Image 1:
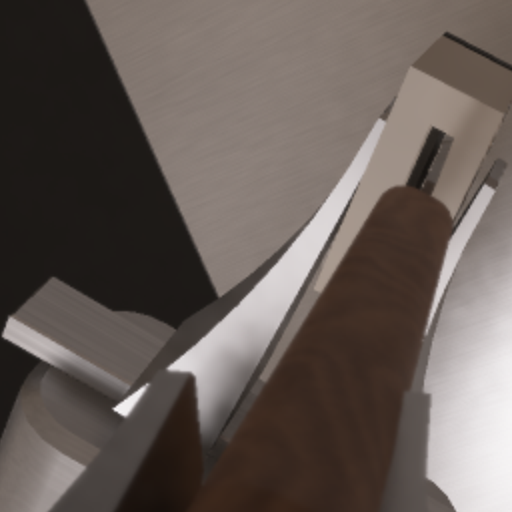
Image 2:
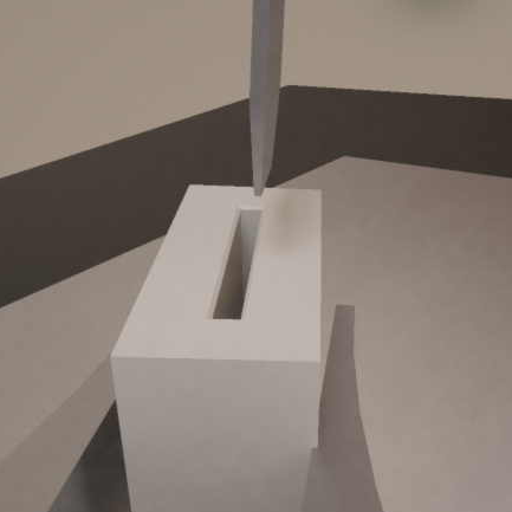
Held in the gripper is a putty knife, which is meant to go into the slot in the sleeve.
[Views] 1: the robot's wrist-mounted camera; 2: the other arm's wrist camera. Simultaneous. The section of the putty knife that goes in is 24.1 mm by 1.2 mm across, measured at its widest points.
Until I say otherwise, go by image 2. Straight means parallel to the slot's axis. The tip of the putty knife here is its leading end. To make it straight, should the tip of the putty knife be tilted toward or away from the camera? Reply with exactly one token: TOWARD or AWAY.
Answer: AWAY

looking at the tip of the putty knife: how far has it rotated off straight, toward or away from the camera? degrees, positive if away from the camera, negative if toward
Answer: -7.1°

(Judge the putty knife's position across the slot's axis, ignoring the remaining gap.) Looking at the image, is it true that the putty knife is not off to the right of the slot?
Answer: No

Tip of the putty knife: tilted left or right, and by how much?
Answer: Left by 3.3°

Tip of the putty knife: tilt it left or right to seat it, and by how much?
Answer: Right by 3.3°

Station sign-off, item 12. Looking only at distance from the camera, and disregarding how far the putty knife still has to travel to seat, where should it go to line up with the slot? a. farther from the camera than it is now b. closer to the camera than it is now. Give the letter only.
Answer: b
